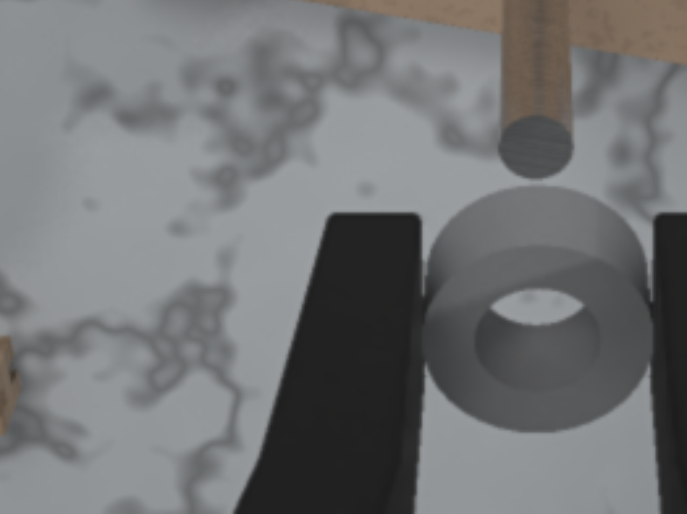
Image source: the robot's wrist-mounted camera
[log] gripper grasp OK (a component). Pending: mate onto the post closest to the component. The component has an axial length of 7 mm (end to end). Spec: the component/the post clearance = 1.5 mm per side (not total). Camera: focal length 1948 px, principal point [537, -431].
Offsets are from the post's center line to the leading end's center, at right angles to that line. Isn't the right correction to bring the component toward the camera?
No
